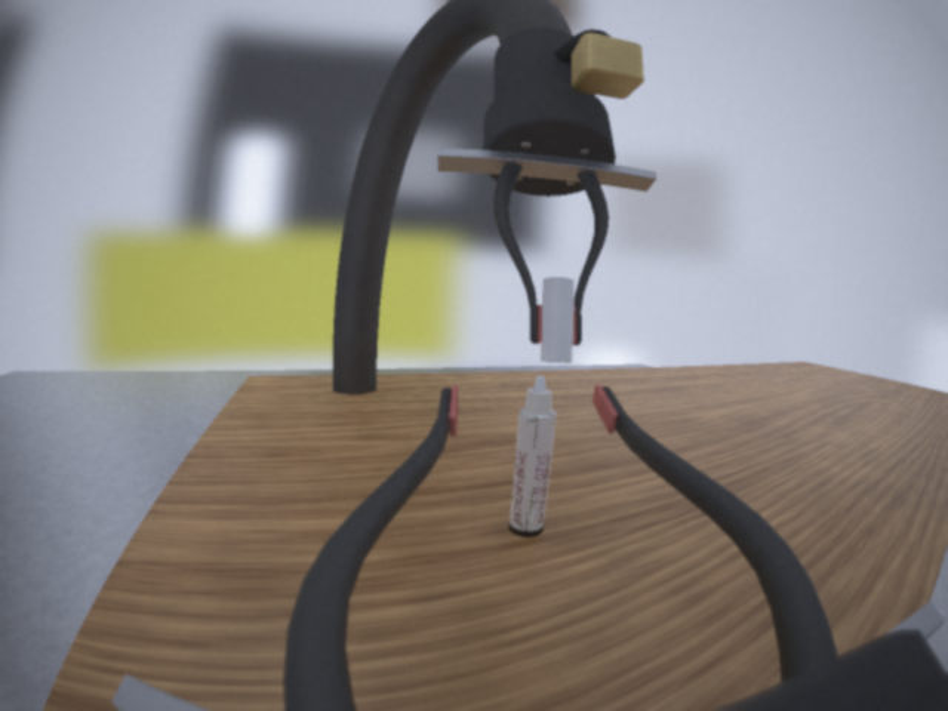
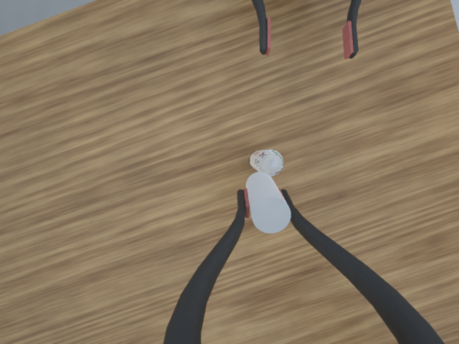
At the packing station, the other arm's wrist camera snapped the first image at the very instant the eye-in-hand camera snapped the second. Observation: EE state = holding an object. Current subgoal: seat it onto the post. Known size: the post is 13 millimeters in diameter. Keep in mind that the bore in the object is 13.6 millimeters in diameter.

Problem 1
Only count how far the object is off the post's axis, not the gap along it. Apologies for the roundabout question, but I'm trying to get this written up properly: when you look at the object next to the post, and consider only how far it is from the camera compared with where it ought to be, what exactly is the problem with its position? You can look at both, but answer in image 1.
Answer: It's too far from the camera
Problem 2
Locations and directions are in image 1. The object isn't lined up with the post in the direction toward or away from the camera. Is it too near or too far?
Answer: Too far
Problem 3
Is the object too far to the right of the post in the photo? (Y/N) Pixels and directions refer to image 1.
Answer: Y
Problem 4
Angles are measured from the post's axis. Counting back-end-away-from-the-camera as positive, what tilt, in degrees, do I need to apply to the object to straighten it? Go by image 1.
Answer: -10 degrees
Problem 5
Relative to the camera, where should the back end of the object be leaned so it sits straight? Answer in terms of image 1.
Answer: Toward the camera
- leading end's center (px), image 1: [556, 361]
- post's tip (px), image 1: [540, 377]
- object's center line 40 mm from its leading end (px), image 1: [558, 283]
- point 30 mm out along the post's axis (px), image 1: [545, 313]
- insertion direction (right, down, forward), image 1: [-0.05, 0.99, 0.15]
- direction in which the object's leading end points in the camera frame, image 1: [-0.05, 1.00, -0.03]
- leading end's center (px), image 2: [259, 185]
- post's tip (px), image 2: [275, 164]
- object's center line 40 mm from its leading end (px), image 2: [270, 214]
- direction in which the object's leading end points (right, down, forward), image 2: [0.01, -0.25, 0.97]
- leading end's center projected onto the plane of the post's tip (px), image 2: [258, 183]
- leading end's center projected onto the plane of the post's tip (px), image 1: [555, 373]
